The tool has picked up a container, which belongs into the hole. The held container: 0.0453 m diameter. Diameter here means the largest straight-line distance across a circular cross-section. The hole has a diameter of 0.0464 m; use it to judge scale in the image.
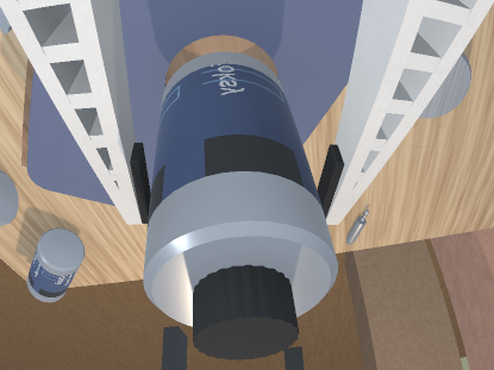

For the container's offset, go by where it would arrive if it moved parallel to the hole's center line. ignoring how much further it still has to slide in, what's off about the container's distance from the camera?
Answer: it's too close
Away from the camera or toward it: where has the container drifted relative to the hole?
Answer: Toward it
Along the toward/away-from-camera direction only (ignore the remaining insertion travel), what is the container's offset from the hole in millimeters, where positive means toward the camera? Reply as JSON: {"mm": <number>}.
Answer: {"mm": 1.9}
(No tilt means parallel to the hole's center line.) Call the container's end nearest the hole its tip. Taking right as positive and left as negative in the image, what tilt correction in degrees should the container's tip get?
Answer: 2°
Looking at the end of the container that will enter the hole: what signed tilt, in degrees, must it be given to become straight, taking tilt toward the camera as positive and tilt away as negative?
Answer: 3°
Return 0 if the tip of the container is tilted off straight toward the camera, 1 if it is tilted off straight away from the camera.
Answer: 1
